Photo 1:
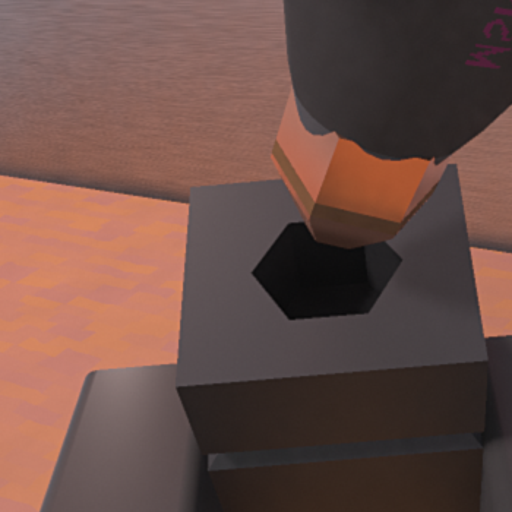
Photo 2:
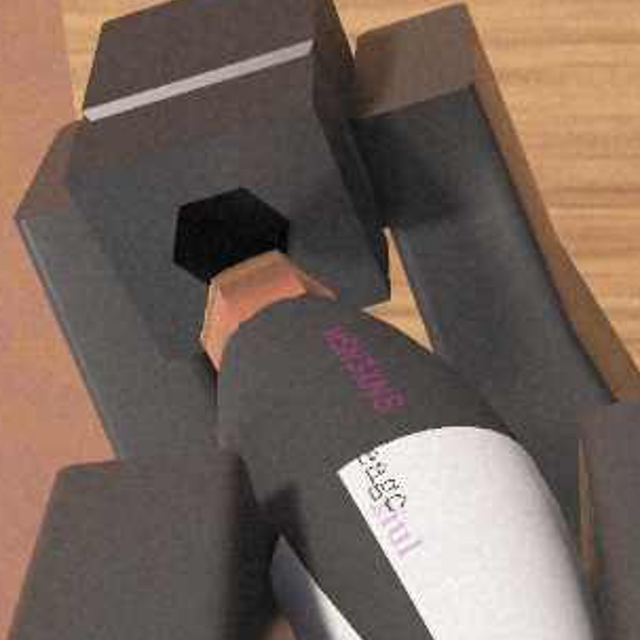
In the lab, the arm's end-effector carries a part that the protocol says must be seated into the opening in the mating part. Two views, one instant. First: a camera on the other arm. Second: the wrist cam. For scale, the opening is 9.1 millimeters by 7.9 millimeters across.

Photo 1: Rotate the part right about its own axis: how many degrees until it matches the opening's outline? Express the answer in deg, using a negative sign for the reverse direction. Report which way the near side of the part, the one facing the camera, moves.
4
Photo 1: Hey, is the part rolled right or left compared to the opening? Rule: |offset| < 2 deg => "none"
Left
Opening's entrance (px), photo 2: (234, 243)
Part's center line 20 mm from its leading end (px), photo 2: (357, 458)
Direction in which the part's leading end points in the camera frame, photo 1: [-0.30, 0.54, 0.78]
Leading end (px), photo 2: (245, 283)
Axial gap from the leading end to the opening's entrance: 0.0040 m
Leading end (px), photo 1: (333, 223)
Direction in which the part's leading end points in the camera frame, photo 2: [-0.41, -0.59, 0.70]
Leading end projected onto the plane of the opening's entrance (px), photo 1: (340, 273)
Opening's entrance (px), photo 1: (326, 266)
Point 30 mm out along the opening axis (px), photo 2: (205, 575)
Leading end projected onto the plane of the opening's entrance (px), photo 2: (248, 248)
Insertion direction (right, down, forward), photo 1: [0.07, 0.58, 0.81]
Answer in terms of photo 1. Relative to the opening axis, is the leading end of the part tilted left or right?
Left
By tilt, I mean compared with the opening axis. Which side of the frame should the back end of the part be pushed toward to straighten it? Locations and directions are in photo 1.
Left
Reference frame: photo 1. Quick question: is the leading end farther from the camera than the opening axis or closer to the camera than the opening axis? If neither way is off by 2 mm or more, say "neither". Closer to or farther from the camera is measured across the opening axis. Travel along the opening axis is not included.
neither
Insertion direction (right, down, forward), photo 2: [-0.06, -0.70, 0.71]
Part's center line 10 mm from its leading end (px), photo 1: (391, 80)
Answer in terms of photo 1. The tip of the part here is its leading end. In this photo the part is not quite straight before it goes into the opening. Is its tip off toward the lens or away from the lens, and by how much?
Away from the lens, 4°
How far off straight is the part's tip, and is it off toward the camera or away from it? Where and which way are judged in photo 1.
4°, away from the camera
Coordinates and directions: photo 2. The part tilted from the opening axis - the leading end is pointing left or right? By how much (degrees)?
20 deg left
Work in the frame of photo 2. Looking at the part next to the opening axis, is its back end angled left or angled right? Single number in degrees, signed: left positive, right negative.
-20
